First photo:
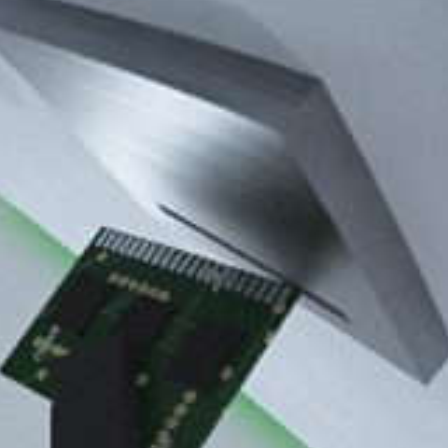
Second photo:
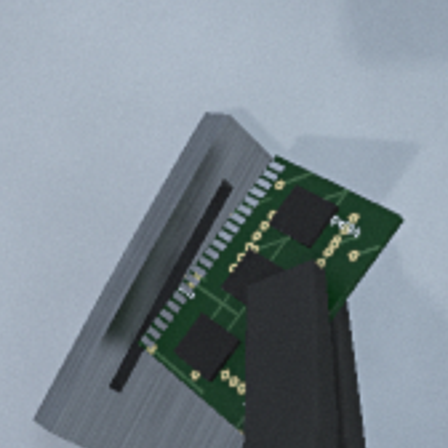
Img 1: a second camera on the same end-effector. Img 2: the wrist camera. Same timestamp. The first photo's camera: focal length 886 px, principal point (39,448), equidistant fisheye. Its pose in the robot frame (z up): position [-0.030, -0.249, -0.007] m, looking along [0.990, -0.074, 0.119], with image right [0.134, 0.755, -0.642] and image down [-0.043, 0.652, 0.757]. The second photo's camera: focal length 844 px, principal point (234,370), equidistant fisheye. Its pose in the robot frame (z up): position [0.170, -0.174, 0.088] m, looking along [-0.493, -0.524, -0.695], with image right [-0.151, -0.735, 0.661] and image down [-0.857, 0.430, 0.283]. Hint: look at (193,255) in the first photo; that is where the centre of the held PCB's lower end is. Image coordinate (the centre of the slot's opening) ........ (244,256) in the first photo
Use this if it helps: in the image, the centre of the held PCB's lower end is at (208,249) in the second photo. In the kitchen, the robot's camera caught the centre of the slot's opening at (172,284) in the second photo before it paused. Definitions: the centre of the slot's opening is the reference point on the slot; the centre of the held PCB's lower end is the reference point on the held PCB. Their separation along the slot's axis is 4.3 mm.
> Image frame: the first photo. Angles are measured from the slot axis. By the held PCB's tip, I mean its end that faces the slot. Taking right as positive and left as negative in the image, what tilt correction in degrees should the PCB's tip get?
6°
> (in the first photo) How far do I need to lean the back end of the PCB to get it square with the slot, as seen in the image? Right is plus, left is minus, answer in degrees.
-6°
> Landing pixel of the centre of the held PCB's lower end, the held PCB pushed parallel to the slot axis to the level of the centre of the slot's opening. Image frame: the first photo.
(210,235)
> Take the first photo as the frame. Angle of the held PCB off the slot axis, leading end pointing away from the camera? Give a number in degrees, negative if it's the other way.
10
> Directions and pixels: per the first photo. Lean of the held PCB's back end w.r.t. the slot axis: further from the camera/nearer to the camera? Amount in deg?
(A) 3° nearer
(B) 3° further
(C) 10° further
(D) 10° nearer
D
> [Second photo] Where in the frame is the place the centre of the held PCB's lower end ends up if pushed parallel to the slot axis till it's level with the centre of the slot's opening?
(194,245)
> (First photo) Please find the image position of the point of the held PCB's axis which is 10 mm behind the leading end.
(159,303)
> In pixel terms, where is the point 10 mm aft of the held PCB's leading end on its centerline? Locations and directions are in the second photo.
(241,270)
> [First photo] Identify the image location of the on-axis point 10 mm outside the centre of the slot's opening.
(203,303)
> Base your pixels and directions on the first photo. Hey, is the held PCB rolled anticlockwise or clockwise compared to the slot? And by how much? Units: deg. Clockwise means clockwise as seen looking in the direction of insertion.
0°
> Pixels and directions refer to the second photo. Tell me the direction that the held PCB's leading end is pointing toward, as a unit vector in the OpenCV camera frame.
[-0.59, -0.47, 0.65]
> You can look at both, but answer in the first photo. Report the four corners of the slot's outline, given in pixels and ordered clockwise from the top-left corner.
(154,201), (343,313), (351,324), (163,212)
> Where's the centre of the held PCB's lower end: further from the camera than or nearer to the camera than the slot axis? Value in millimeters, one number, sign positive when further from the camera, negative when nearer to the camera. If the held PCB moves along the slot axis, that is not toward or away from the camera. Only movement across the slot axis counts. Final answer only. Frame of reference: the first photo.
5.7
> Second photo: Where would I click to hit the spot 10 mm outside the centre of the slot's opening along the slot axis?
(206,295)
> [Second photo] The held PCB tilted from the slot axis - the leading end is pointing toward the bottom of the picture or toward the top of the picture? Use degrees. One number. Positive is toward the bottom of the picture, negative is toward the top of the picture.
-12
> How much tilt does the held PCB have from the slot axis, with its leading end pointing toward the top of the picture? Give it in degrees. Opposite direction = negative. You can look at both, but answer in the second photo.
12
